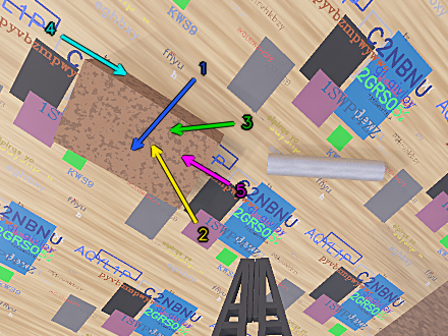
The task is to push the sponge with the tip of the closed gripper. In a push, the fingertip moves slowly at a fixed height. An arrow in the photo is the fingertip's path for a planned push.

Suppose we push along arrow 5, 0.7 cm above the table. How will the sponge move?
It slides along with almost no turn.
